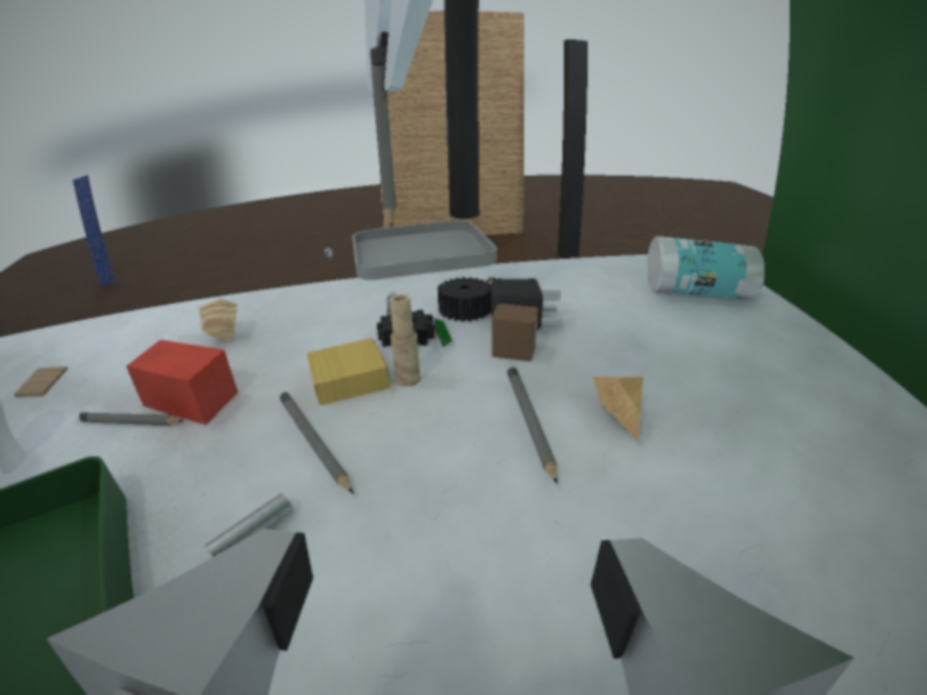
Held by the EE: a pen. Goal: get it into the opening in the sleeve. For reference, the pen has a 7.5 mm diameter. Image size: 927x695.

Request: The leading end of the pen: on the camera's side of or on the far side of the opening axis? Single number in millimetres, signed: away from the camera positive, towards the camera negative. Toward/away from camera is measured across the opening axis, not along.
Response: 3.0
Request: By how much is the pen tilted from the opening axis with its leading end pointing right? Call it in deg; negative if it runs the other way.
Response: 1
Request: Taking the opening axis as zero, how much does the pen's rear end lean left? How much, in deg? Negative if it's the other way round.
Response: 1
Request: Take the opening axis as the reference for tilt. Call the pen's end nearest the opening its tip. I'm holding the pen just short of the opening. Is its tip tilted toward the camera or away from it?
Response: Away from the camera.
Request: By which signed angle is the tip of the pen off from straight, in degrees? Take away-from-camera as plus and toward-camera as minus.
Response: +3°
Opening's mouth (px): (400, 298)
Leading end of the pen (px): (391, 227)
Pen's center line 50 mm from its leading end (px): (383, 141)
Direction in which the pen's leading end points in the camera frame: [0.03, 0.83, 0.56]
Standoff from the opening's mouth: 43.7 mm
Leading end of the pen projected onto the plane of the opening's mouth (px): (398, 296)
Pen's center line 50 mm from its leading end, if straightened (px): (385, 140)
